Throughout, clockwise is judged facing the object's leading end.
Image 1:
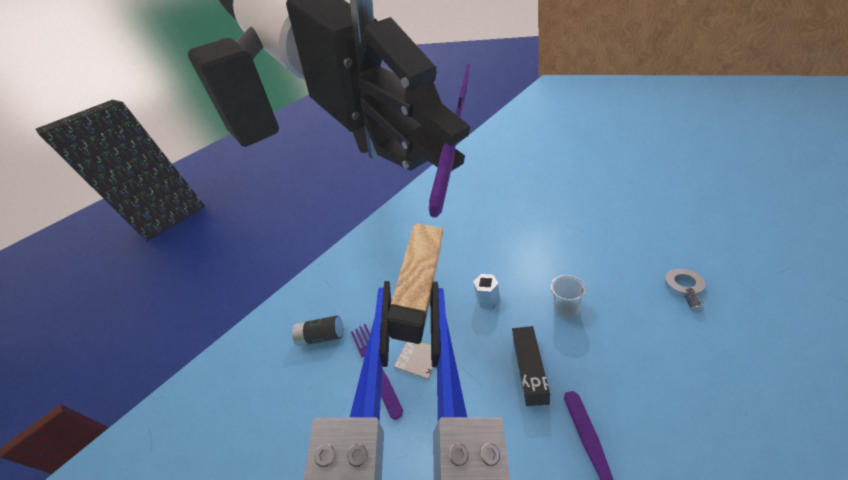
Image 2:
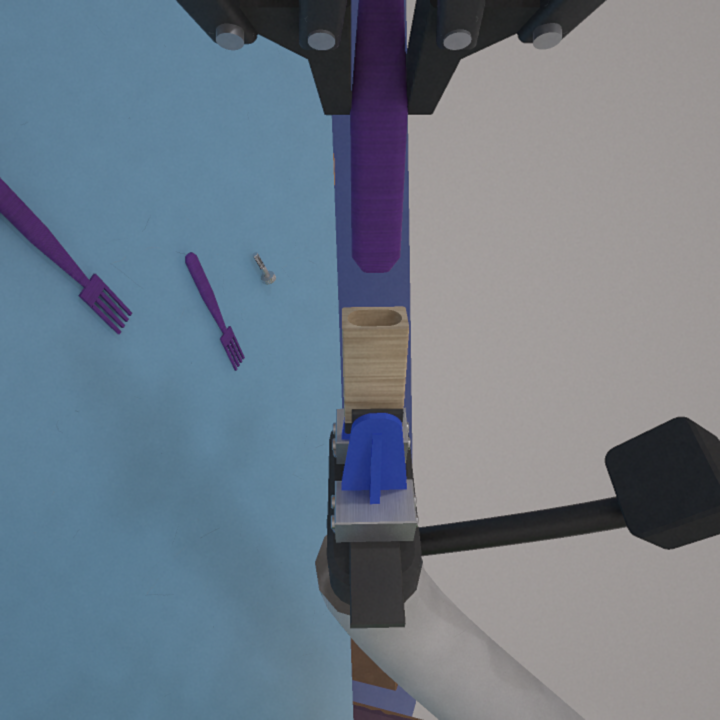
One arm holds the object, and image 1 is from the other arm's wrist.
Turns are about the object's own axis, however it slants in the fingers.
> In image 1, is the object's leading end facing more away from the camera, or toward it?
Toward
